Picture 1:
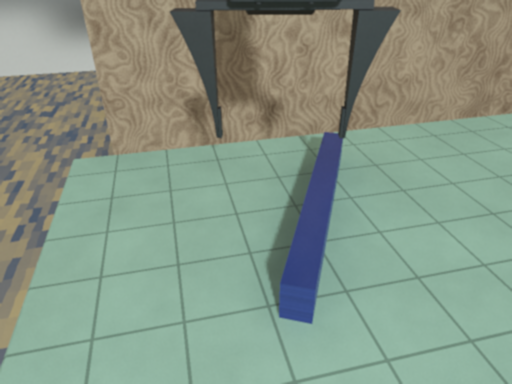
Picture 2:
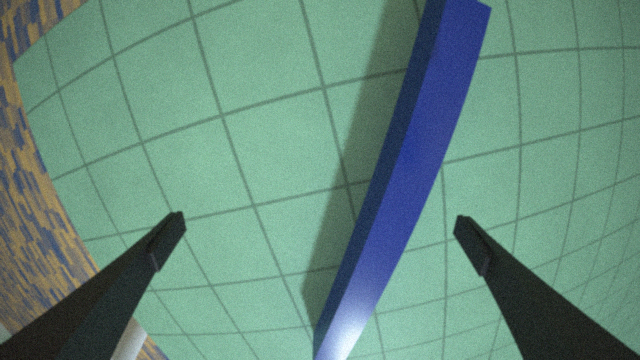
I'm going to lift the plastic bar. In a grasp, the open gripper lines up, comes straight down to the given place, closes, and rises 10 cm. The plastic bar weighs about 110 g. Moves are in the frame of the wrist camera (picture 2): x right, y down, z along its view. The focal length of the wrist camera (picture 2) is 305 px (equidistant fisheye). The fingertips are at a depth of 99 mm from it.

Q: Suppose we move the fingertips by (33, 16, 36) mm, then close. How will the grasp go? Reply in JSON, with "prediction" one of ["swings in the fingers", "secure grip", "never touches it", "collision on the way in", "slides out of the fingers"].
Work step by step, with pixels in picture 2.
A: Open fingertips: (288, 247) and (480, 243)
Their height above the table: 32 mm
Way in: clear.
Between the pads: nothing. They close 4 mm short of it.
Answer: {"prediction": "never touches it"}
